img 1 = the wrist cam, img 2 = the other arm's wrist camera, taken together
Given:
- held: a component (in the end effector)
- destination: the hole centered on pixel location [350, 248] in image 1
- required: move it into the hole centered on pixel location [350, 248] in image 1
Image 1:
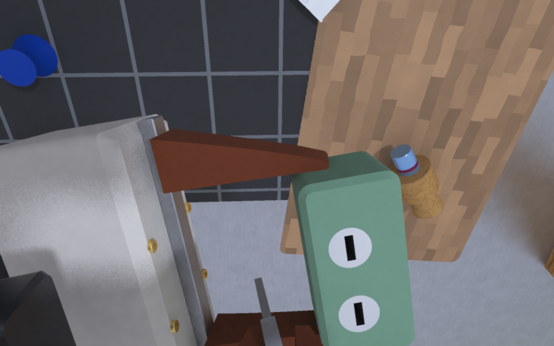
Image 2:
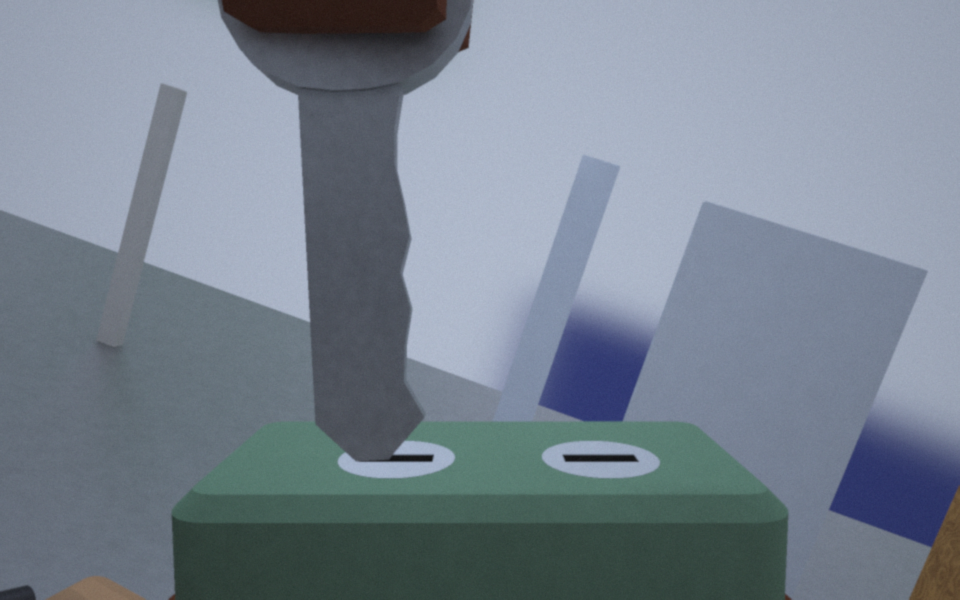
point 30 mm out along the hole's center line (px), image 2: [394, 213]
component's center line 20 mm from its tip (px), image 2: [360, 202]
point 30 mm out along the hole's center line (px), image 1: [376, 299]
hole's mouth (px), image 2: [396, 458]
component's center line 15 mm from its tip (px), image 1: [265, 311]
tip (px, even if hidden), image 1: [259, 286]
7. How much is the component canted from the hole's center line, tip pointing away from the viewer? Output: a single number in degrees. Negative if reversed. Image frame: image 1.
3
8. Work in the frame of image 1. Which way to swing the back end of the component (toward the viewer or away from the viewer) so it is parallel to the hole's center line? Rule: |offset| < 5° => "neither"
neither
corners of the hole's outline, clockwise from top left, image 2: [362, 454], [434, 454], [432, 462], [358, 462]
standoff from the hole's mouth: 10 mm
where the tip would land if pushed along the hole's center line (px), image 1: [259, 270]
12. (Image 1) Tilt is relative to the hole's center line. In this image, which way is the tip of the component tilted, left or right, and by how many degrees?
Left, 7 degrees
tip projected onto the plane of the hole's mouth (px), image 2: [375, 581]
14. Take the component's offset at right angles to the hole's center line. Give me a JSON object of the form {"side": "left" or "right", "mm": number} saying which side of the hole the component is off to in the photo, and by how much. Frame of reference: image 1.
{"side": "left", "mm": 31}
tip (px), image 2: [374, 457]
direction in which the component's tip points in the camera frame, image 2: [0.06, 1.00, -0.02]
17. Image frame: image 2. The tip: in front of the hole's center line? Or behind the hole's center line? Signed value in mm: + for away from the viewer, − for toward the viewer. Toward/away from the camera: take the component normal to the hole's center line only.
-31
